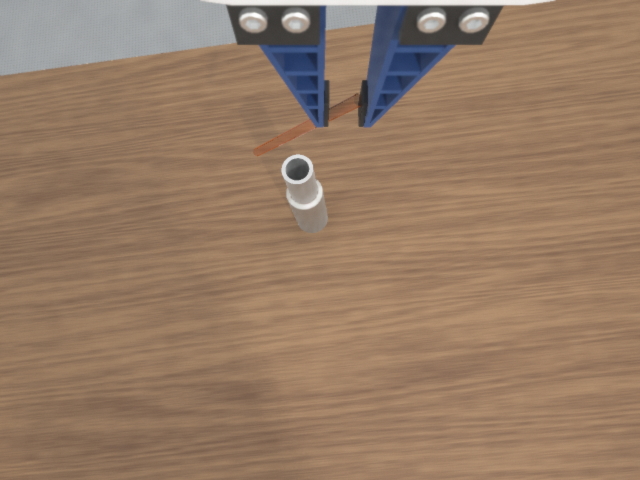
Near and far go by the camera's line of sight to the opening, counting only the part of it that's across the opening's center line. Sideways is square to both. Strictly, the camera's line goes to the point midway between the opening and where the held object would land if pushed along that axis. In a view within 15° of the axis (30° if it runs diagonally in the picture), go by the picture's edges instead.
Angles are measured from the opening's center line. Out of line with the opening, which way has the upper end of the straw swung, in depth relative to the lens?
Toward the lens

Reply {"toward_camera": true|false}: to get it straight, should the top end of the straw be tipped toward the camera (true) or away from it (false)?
{"toward_camera": false}

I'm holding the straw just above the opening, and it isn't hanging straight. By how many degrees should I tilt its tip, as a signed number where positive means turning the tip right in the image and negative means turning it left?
26.7°

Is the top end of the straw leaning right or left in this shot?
Right.

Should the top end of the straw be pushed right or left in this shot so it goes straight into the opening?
Left.

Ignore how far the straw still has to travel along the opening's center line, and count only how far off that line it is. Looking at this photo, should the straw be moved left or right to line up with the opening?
It should be moved right.

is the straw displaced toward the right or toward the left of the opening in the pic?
toward the left
